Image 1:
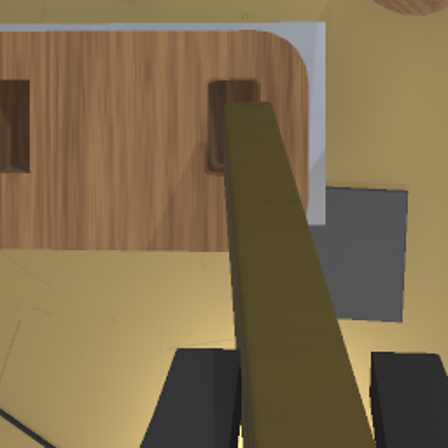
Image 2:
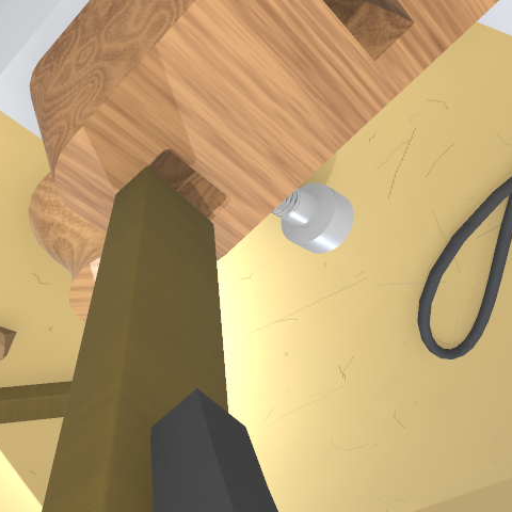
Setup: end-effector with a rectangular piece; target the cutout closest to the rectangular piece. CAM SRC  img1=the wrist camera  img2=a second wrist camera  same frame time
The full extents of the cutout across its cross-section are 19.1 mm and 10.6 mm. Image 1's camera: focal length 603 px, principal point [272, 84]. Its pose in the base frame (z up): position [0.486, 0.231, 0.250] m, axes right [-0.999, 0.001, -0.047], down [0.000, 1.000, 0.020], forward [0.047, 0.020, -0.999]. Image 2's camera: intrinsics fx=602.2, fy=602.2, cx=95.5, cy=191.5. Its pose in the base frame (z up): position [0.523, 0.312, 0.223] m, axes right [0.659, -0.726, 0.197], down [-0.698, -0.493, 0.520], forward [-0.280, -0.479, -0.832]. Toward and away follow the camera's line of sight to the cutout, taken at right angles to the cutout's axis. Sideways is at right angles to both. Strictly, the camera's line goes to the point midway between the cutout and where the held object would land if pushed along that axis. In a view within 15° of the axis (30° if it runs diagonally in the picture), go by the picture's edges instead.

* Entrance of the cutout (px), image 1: [232, 127]
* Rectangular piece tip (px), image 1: [247, 145]
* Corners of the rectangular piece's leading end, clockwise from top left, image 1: [222, 103], [272, 101], [271, 184], [224, 186]
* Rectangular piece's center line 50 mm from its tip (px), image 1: [276, 316]
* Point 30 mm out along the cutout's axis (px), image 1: [210, 144]
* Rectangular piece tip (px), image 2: [164, 210]
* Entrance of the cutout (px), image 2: [181, 193]
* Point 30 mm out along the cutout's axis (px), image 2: [240, 292]
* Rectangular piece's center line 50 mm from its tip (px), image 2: [150, 409]
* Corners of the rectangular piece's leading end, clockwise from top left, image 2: [113, 196], [148, 164], [215, 225], [179, 254]
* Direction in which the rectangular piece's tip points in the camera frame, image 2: [0.13, -0.45, 0.88]
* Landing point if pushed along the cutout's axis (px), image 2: [158, 198]
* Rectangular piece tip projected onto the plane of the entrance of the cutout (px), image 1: [249, 142]
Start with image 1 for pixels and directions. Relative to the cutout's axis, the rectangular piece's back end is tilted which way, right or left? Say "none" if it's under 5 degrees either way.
Right
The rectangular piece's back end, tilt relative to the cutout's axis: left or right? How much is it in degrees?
Right, 9 degrees
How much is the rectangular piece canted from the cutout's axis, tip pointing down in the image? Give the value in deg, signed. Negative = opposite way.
-17
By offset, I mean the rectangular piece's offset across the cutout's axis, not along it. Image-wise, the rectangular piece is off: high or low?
Low
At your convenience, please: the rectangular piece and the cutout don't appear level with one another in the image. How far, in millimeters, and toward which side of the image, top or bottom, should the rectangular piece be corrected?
Toward the top, 3 mm
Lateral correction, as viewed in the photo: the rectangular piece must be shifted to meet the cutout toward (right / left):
Left
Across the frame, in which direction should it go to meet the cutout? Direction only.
left
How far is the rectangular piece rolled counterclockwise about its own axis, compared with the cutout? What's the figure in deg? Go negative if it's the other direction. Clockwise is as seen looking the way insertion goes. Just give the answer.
0
